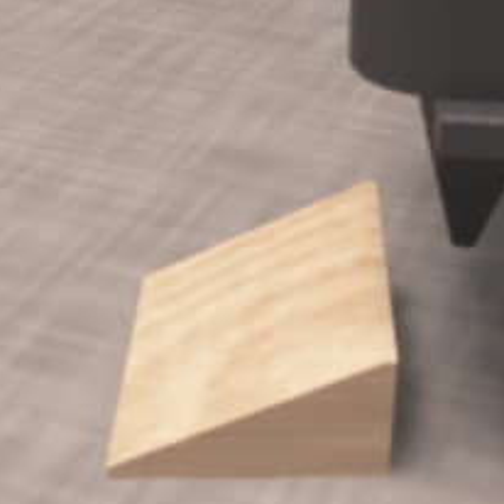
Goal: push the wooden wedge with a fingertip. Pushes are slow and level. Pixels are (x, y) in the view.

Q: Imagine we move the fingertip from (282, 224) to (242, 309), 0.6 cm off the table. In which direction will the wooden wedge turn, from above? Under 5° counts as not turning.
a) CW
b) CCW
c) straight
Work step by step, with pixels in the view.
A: In the view, it goes mostly down.
The center of mass is at (287, 336). Projected to the push's height, it's at (287, 351).
The push's line passes left of the center of mass.
Pushing down, left of the center of mass, turns it counterclockwise.
Answer: b
